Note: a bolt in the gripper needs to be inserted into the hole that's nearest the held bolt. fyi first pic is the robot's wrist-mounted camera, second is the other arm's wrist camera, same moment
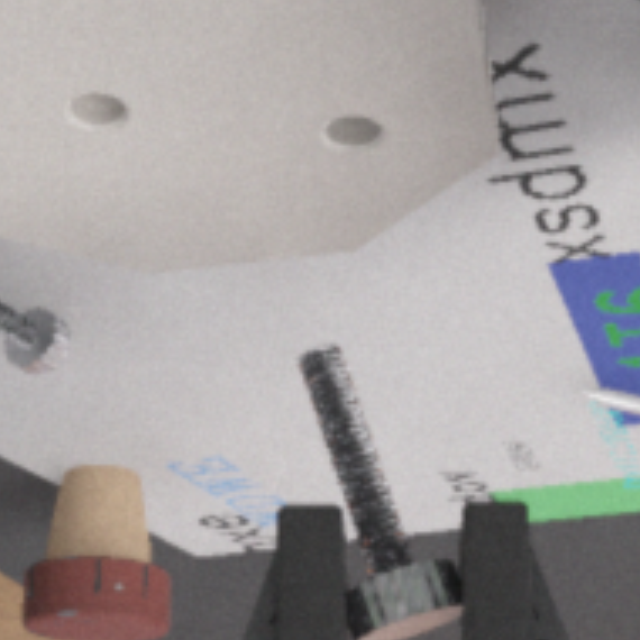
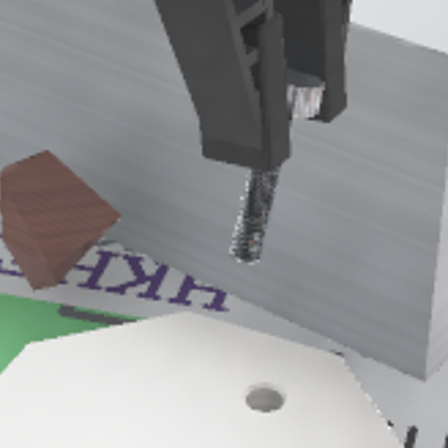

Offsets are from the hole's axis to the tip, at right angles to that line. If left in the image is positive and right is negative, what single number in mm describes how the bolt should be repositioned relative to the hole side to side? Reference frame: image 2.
-4.1 mm

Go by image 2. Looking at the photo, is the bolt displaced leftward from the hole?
Yes

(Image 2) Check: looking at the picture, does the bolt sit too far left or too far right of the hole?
Too far left

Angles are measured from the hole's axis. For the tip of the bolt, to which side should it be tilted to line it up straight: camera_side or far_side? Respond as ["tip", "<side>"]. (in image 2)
["tip", "far_side"]

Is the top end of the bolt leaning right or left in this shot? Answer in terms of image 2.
Right.

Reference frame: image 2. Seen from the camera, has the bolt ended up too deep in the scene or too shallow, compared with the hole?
Too shallow

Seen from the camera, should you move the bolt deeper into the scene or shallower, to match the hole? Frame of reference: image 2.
Deeper

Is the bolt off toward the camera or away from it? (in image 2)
toward
